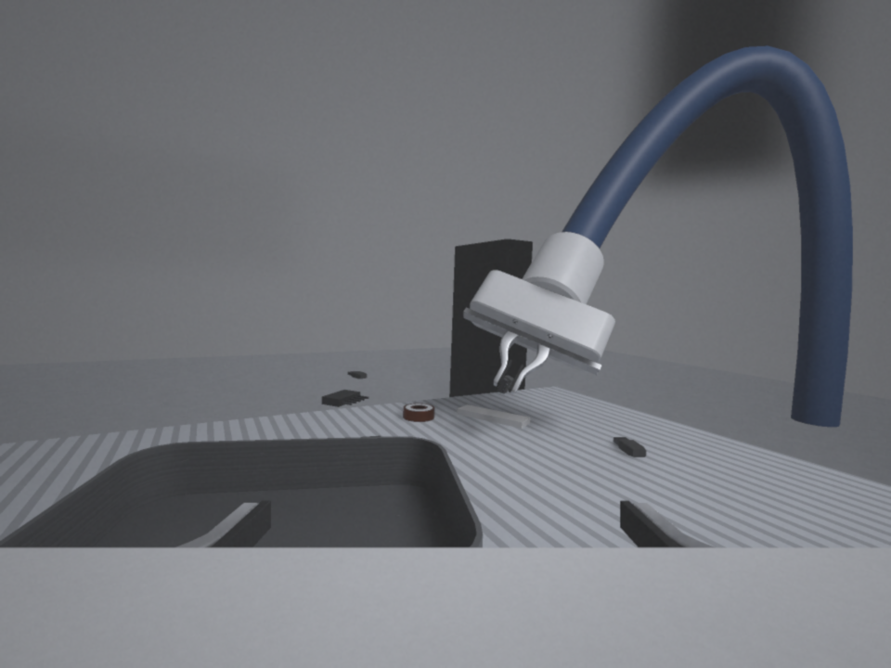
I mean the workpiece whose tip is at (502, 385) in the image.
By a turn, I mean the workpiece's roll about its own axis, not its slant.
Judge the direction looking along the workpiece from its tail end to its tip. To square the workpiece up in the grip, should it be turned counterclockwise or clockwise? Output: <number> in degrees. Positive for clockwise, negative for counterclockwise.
4.1
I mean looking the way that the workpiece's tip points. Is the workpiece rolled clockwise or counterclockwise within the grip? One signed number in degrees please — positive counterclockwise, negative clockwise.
4.1
